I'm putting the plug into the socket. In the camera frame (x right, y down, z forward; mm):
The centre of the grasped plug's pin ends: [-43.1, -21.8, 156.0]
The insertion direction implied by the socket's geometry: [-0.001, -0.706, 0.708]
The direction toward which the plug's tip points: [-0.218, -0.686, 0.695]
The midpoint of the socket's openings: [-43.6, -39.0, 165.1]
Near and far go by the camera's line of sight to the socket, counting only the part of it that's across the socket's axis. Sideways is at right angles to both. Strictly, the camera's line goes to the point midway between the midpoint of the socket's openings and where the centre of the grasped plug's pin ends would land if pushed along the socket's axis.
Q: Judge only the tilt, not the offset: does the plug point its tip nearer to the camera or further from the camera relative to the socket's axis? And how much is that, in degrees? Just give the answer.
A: further, 6°
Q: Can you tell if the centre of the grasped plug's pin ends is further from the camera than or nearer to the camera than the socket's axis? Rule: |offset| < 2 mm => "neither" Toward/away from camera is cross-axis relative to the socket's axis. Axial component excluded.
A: further
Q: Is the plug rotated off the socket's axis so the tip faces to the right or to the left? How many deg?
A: left, 11°
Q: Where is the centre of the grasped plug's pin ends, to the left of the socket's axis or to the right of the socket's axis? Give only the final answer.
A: right
